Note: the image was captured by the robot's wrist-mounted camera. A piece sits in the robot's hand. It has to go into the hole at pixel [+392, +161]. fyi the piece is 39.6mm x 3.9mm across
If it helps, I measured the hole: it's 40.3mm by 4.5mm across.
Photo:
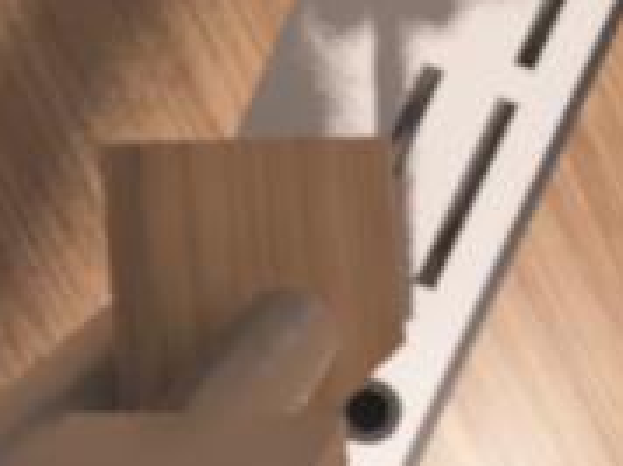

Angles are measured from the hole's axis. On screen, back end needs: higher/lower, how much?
Lower, 2°
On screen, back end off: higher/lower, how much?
Higher, 2°
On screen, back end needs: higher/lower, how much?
Lower, 2°
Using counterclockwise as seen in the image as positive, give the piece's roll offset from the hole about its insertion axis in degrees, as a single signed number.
29
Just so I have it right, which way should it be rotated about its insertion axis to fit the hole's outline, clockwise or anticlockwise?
Clockwise
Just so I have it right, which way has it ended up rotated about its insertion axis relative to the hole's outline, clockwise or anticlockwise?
Anticlockwise
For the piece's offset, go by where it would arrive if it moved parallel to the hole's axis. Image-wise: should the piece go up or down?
Up
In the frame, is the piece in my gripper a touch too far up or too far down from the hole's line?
down
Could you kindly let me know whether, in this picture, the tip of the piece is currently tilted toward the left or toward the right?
The tip is tilted toward the right.
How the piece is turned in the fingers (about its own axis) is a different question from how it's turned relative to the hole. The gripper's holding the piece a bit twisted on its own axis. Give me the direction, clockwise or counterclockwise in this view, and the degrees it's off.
Counterclockwise, 4°
